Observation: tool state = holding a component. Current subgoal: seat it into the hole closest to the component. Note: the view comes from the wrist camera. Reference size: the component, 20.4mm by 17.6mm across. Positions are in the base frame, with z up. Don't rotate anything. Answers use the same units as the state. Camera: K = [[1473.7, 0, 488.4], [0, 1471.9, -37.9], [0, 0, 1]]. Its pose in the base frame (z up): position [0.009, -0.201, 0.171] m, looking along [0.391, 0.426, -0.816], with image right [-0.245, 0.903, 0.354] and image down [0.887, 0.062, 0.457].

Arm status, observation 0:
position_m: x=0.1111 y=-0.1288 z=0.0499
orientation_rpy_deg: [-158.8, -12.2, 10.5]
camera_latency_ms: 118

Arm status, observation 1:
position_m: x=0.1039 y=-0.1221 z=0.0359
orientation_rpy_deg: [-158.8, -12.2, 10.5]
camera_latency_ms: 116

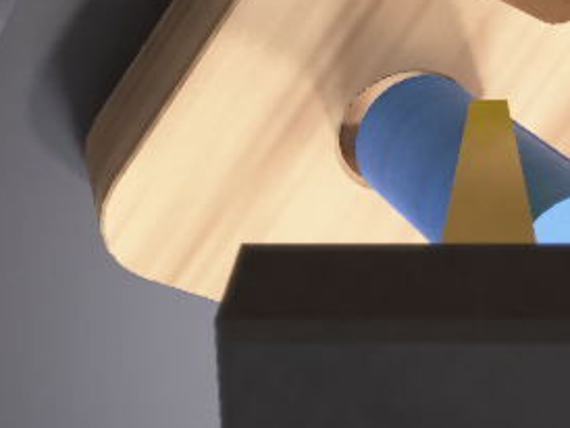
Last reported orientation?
[-158.8, -12.2, 10.5]
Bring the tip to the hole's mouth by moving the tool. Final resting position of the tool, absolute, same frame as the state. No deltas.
x=0.1055 y=-0.1221 z=0.0320
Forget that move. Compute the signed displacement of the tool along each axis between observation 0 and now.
x=-0.0072 y=0.0067 z=-0.0140
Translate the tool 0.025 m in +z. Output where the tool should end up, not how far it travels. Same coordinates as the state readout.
x=0.1039 y=-0.1221 z=0.0609
